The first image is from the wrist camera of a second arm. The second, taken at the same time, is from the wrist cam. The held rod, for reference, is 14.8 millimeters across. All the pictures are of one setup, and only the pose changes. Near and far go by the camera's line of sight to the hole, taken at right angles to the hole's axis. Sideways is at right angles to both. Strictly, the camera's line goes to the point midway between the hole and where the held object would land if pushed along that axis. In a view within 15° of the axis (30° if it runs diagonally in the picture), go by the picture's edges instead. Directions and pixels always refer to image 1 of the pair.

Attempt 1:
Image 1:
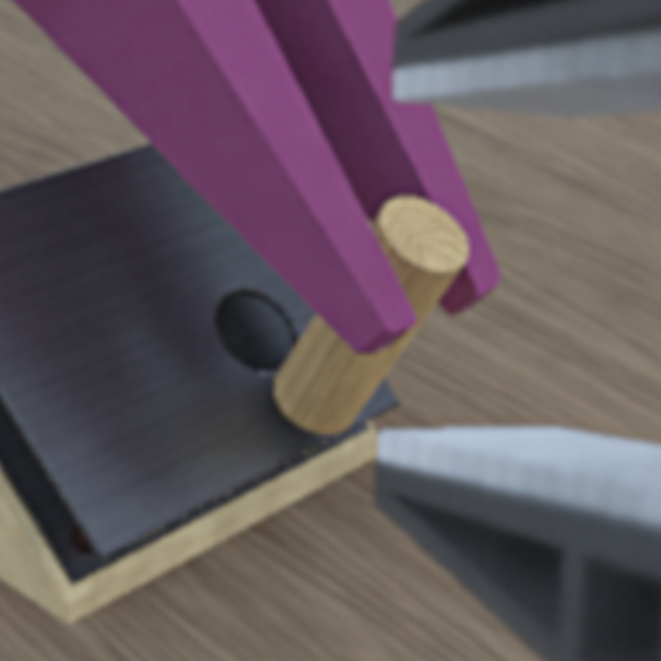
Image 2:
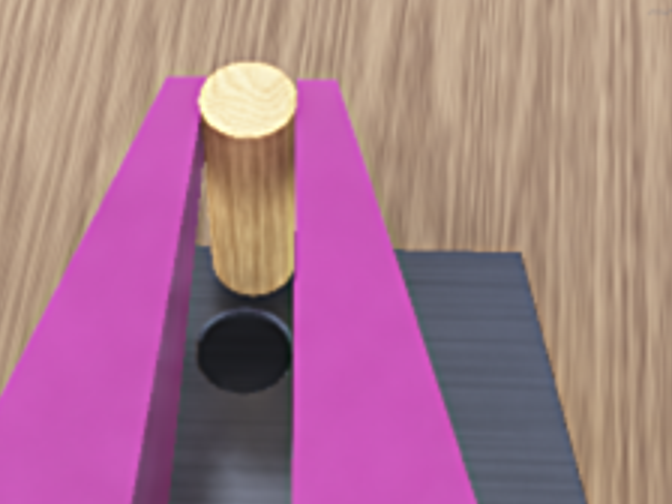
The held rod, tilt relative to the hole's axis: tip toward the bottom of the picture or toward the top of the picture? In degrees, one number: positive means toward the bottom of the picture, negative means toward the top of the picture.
+11

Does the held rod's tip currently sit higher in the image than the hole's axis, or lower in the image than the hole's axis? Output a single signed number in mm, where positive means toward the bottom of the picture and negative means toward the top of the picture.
+15.0

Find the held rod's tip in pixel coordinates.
[315, 398]

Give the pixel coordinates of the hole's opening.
[257, 330]

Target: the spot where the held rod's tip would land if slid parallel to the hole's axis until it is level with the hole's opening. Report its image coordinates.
[302, 409]

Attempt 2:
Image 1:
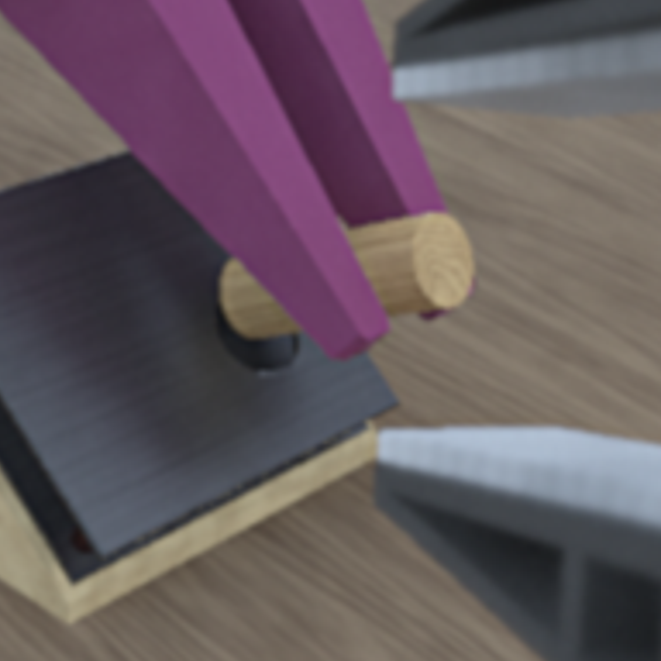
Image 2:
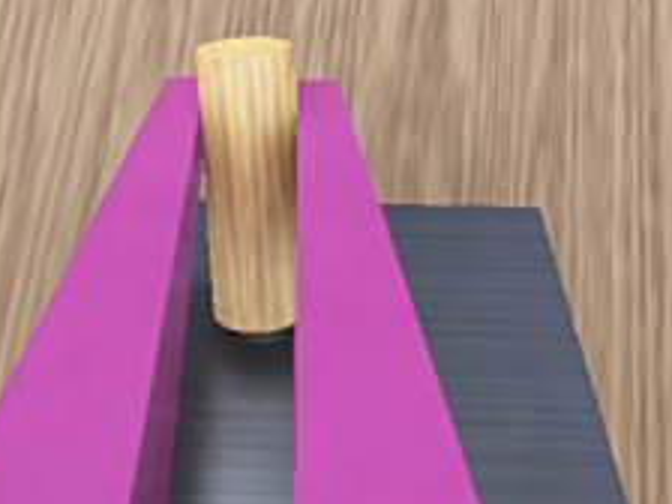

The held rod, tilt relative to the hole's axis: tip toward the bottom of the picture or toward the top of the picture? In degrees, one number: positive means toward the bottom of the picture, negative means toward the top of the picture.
-24

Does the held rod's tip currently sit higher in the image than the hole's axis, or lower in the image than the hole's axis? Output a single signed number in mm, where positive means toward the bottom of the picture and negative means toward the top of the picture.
-4.8

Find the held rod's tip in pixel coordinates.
[252, 294]

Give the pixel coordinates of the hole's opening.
[257, 330]

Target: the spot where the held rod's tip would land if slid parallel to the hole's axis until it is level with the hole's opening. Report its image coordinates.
[242, 305]

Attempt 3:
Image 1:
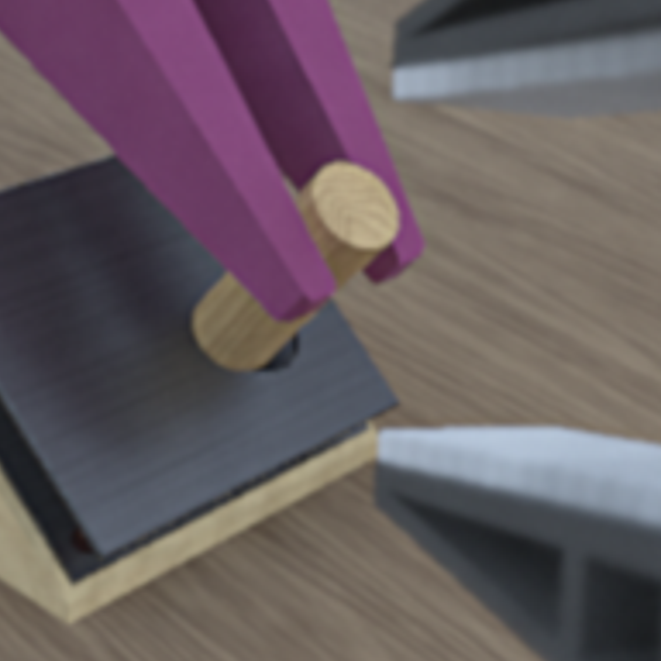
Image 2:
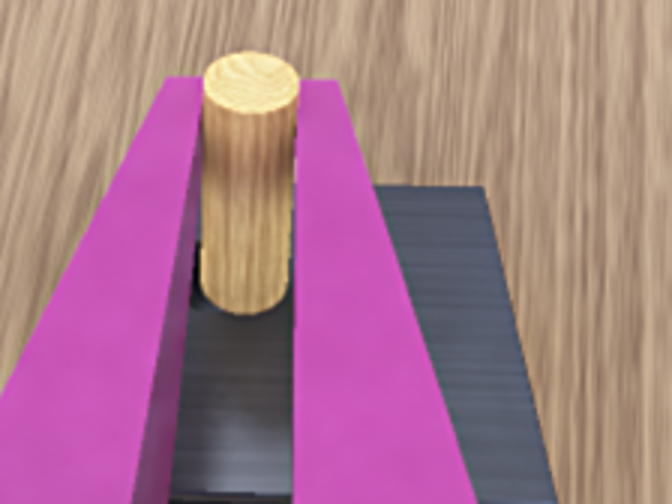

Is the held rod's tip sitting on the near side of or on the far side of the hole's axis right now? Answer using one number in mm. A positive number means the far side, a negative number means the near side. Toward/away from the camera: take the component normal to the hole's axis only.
-4.4

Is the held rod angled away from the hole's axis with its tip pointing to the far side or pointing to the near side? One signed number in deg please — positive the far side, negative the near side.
+2

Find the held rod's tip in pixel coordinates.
[233, 331]

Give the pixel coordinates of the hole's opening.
[257, 330]

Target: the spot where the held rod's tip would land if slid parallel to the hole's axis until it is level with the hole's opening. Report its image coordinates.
[232, 332]
